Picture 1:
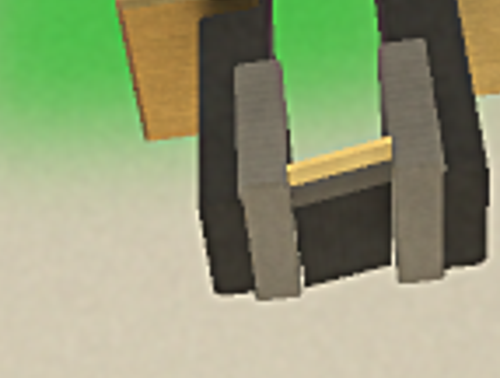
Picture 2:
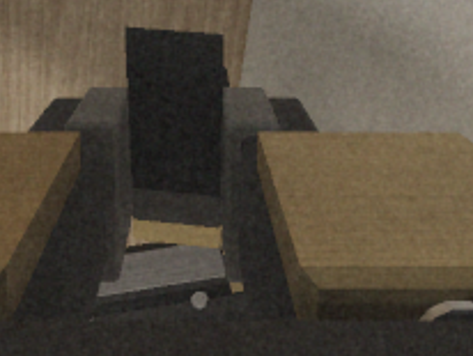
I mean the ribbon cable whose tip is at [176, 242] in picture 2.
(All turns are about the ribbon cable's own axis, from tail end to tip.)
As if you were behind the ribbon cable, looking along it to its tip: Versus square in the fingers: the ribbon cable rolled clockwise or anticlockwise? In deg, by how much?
8.7° clockwise
